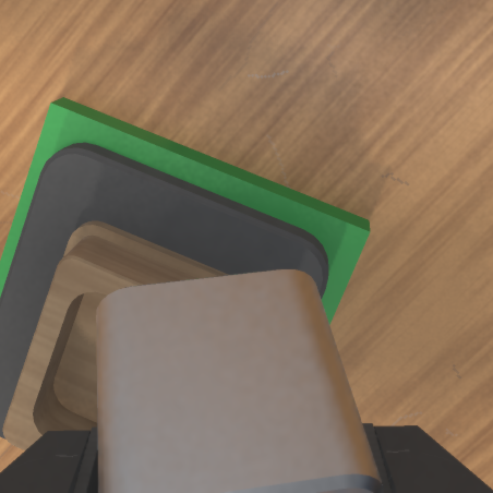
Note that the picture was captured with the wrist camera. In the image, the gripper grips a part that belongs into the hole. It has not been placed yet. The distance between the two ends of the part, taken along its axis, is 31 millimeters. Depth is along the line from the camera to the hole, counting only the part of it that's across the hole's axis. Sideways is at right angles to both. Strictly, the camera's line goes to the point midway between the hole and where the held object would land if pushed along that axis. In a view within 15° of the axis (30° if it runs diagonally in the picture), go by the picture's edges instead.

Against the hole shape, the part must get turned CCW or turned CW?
CW

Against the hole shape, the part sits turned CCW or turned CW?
CCW

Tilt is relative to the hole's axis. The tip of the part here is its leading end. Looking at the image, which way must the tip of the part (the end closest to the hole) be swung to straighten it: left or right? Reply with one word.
right

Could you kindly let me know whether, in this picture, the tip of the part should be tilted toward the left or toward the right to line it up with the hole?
The tip should be tilted toward the right.

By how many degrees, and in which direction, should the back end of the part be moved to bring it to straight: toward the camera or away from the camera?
17°, toward the camera

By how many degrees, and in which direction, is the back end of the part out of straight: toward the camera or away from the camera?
17°, away from the camera

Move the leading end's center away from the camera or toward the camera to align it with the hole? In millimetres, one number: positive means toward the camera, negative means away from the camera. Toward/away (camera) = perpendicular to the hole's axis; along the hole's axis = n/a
-25

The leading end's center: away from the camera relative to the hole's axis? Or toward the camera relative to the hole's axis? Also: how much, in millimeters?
25 mm toward

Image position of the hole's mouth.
[130, 393]

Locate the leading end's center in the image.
[208, 346]

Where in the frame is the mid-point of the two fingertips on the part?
[232, 451]

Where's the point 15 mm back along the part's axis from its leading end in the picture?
[223, 441]

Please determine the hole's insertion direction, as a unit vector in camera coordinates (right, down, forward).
[0.17, -0.16, 0.97]

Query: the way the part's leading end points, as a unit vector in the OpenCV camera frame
[-0.14, -0.55, 0.82]

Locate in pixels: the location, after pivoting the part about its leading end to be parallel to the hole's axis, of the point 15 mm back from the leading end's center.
[186, 403]

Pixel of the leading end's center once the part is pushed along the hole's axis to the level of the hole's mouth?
[226, 296]
